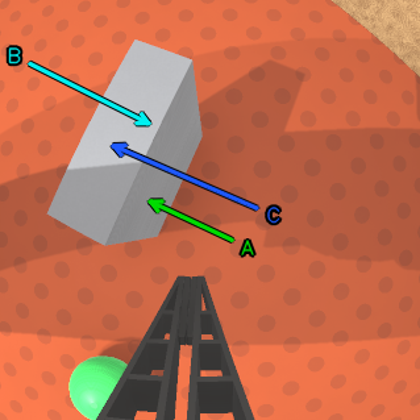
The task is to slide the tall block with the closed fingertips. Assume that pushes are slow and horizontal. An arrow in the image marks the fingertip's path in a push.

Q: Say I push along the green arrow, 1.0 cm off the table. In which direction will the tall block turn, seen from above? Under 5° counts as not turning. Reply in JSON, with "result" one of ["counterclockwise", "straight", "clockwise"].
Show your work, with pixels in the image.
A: The push goes from [232, 240] to [150, 201].
In the image, it goes mostly left.
The center of mass is at [147, 163]. Projected to the push's height, it's at [160, 176].
The push's line passes below the center of mass.
Pushing left, below the center of mass, turns it clockwise.
Answer: {"result": "clockwise"}
